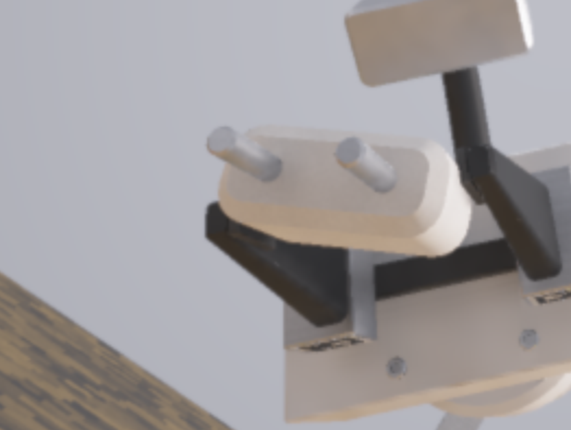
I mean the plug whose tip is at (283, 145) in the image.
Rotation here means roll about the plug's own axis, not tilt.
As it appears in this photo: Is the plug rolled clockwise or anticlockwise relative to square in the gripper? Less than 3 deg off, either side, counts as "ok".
Clockwise
